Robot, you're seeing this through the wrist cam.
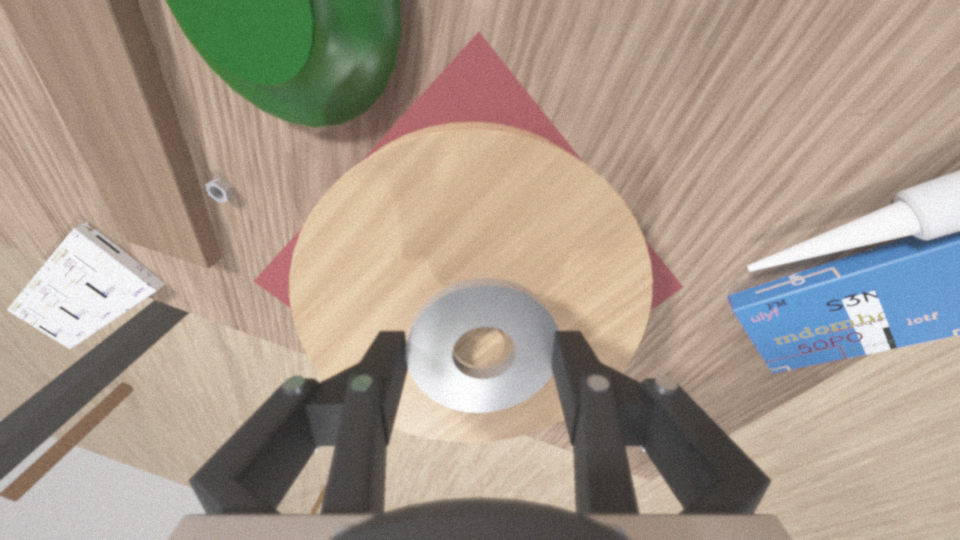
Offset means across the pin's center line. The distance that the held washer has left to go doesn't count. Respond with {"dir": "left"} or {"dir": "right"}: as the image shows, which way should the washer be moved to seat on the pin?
{"dir": "left"}
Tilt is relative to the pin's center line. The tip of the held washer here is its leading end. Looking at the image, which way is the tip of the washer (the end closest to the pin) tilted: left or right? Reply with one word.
left
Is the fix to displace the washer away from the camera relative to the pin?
Yes
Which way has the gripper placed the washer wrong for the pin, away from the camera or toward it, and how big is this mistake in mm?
Toward the camera, 1.2 mm.
